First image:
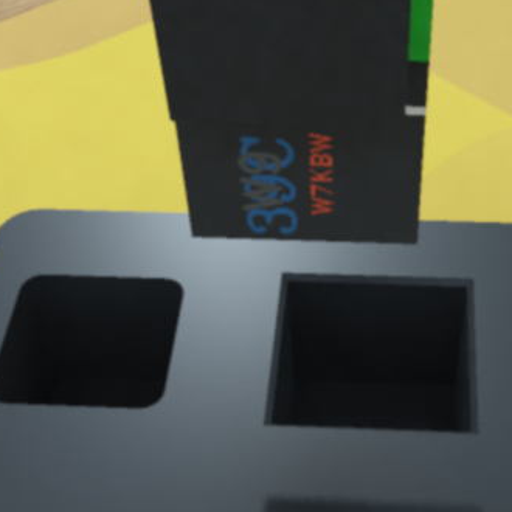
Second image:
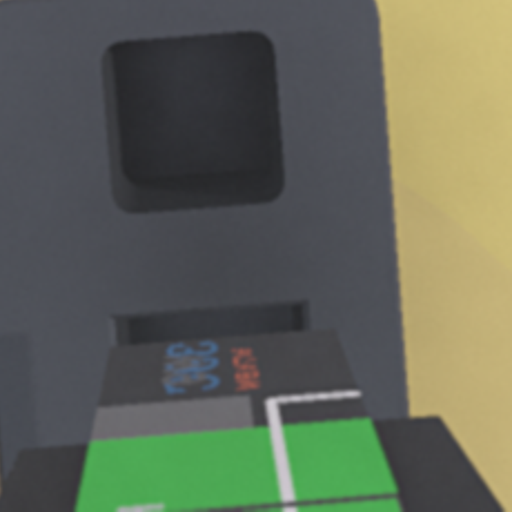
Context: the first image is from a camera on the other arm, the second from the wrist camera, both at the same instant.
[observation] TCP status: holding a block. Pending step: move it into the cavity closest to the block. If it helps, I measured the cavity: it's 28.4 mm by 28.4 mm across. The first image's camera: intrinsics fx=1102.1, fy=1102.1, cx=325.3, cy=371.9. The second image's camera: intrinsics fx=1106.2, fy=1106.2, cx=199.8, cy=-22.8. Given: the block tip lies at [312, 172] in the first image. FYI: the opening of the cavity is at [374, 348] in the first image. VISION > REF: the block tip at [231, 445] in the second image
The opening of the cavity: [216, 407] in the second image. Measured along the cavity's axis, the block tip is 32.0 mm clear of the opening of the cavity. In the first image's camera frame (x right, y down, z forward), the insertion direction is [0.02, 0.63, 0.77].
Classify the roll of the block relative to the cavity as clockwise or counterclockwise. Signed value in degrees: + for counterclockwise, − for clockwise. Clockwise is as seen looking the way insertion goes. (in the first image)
0

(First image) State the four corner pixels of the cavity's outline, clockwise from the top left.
[287, 276], [467, 282], [471, 428], [270, 420]

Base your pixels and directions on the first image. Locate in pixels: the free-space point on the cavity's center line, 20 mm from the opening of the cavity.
[376, 251]

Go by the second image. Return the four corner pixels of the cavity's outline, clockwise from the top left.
[114, 321], [303, 305], [317, 492], [129, 508]

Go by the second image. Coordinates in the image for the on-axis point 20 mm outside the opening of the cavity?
[219, 469]

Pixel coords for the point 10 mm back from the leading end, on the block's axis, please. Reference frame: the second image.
[234, 485]

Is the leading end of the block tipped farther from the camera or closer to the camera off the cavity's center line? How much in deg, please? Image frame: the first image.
0 degrees

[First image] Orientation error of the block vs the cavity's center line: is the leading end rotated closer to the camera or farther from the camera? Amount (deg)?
0 degrees

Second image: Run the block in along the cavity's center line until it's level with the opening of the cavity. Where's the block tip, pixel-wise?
[223, 349]

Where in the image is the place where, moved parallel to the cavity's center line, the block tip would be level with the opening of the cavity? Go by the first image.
[317, 336]

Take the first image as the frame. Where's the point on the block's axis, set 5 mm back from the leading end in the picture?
[311, 141]

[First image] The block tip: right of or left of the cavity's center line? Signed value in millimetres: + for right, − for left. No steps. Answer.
-8.5

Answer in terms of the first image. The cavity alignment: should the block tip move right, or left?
Right

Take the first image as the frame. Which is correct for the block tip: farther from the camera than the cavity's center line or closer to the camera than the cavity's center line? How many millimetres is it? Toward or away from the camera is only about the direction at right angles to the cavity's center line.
Farther, 2.3 mm

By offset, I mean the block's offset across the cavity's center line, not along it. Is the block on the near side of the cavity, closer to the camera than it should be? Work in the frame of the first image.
No
